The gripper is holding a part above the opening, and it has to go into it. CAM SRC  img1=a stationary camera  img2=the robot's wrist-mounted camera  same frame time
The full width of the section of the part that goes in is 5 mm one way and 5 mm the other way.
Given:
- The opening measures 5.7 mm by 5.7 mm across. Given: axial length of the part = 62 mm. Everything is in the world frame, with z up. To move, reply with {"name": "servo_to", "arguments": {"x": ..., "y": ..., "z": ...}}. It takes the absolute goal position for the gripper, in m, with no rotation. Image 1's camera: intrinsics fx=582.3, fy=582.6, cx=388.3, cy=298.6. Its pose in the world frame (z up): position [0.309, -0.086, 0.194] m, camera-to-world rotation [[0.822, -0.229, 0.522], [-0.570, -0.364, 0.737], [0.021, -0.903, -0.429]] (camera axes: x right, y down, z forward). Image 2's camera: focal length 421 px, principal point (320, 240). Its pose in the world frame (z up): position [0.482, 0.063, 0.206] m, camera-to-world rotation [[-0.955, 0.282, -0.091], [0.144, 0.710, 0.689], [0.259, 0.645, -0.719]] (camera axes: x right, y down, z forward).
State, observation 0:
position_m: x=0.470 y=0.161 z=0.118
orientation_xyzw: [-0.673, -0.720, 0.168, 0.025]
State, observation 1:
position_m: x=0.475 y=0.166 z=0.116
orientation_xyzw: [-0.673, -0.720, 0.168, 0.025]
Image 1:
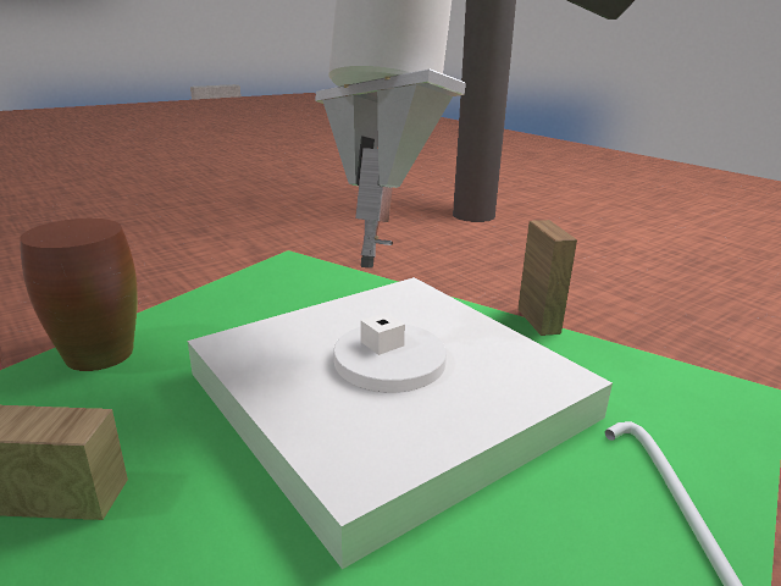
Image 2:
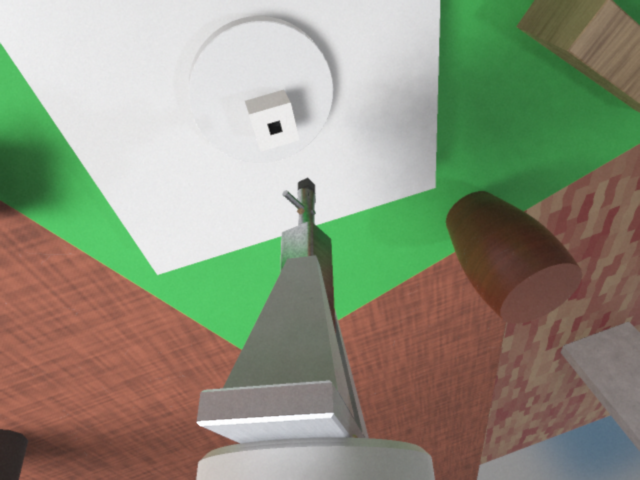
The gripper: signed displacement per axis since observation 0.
x=0.005 y=0.005 z=-0.002
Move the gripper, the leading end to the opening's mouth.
{"name": "servo_to", "arguments": {"x": 0.480, "y": 0.157, "z": 0.086}}
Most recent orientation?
[-0.673, -0.720, 0.168, 0.025]
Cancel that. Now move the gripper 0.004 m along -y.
{"name": "servo_to", "arguments": {"x": 0.475, "y": 0.162, "z": 0.116}}
